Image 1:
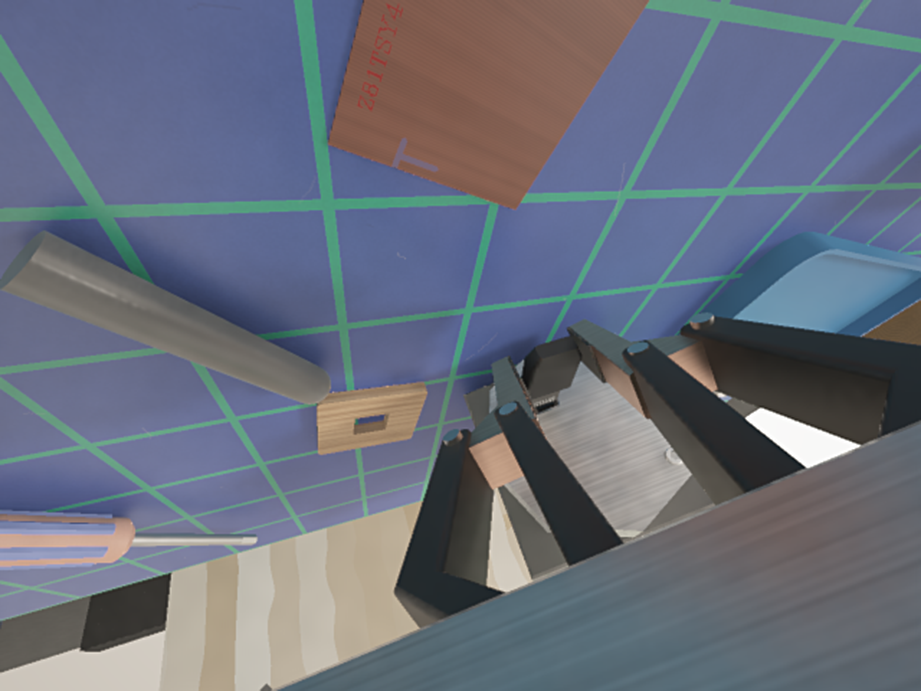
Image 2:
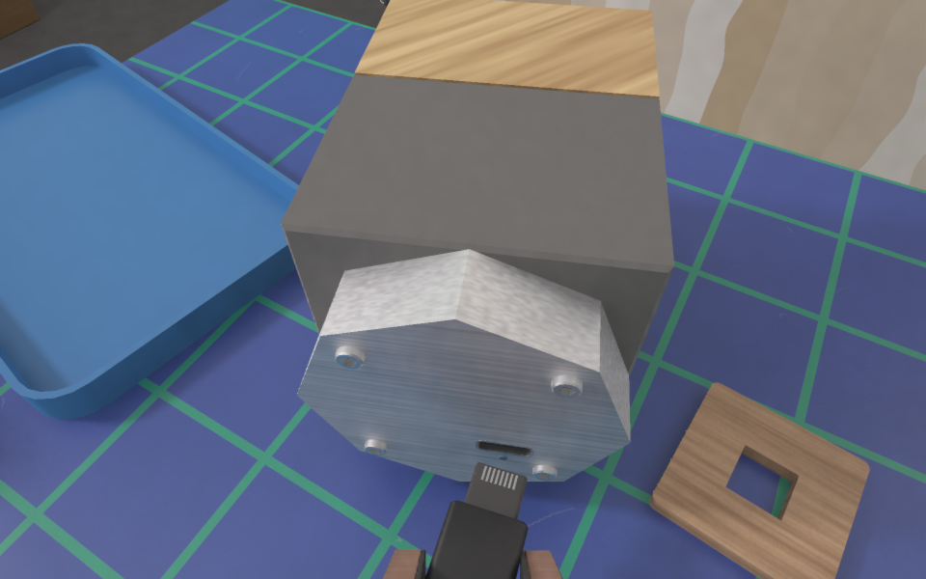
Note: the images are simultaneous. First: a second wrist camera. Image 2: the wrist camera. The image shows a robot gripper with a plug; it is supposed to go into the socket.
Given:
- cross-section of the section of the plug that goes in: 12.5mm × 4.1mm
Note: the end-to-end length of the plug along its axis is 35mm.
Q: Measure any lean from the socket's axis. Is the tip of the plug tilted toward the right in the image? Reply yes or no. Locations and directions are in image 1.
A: no
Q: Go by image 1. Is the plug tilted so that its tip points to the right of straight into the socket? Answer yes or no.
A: no
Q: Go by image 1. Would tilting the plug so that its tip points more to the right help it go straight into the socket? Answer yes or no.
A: yes
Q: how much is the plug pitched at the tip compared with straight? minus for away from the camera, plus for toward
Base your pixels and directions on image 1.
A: +3°
